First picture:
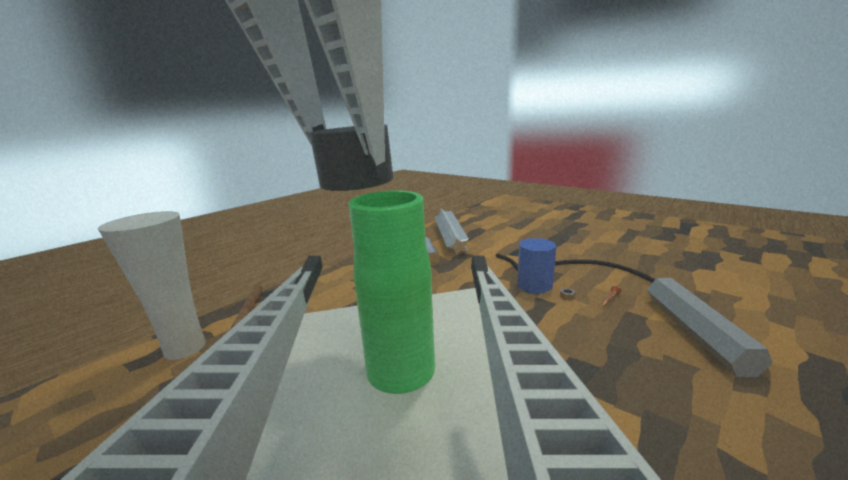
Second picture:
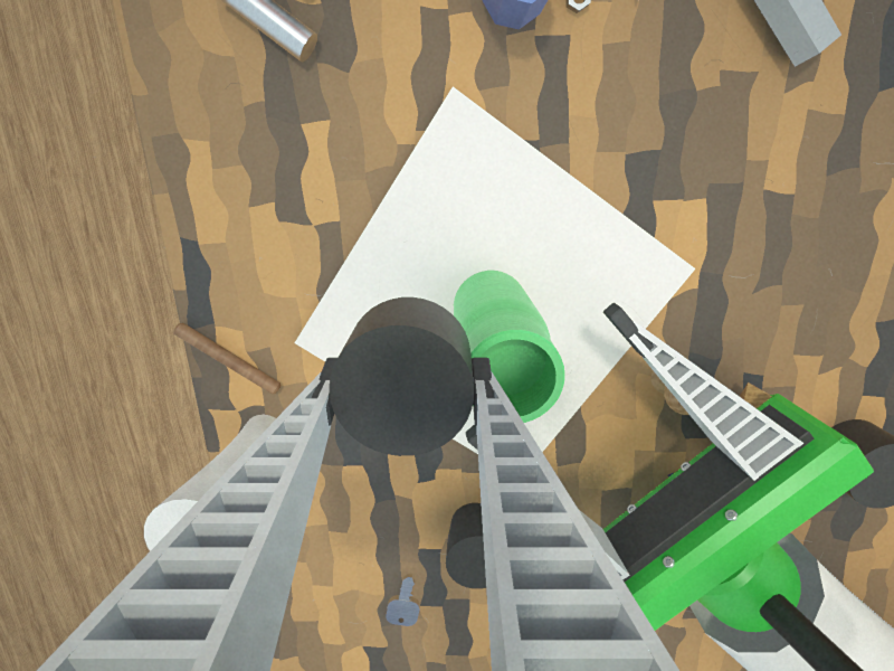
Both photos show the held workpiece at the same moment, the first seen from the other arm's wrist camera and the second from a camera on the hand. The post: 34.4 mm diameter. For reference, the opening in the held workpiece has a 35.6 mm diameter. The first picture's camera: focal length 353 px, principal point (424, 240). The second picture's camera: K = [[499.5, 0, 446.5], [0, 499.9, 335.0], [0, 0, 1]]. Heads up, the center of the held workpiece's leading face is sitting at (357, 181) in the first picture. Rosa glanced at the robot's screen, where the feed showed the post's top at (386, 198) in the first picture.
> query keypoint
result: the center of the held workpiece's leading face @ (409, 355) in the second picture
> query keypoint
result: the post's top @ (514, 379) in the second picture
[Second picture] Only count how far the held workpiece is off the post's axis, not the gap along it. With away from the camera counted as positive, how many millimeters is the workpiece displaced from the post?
-12.3 mm
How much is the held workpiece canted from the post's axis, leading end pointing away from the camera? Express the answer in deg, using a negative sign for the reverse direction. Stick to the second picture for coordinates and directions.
-2
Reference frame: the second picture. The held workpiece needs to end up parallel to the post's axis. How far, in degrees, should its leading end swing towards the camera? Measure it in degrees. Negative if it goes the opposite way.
-2
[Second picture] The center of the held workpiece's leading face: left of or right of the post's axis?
Left
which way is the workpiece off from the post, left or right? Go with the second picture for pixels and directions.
left
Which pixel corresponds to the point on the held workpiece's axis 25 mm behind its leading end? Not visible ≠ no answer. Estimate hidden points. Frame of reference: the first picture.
(349, 133)
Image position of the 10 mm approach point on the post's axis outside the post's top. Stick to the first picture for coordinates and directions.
(384, 177)
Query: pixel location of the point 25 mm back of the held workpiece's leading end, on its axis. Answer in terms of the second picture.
(402, 389)
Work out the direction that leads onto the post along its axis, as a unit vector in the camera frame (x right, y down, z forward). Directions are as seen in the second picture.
[0.00, -0.30, 0.95]
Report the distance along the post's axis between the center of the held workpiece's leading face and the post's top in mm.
2.5 mm
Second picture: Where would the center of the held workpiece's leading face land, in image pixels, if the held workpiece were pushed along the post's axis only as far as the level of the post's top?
(410, 352)
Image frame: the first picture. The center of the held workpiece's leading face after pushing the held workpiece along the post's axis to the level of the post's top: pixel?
(357, 186)
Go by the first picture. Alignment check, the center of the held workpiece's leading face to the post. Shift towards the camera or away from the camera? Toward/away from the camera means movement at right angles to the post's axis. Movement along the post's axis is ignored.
Towards
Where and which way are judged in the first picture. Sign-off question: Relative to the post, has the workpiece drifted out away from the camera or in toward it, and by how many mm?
Out away from the camera, 33.3 mm
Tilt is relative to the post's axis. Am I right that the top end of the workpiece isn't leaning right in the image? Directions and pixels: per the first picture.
Yes
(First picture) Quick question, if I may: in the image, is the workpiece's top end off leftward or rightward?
It is off 2° leftward.
